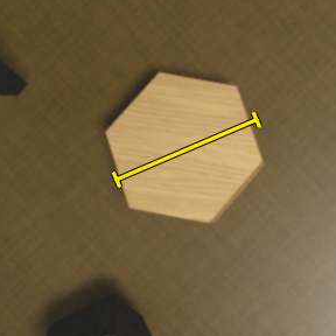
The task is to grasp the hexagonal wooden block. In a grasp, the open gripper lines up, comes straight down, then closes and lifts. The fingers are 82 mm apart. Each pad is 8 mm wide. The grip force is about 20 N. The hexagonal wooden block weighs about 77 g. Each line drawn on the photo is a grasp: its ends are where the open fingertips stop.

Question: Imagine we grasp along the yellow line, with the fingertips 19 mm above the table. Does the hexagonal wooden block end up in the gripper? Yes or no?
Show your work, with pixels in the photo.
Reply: Open fingertips: [116, 179] and [256, 119]
Way in: clear.
The fingers overlap it by 9 mm from their tips.
Width at the pads: 73 mm
Once gripped, the pads press on it head-on.
Weight: about 77 g
Center of mass: [188, 148], 1 mm horizontally from the middle of where it's gripped
The pads can hold that.
Answer: Yes
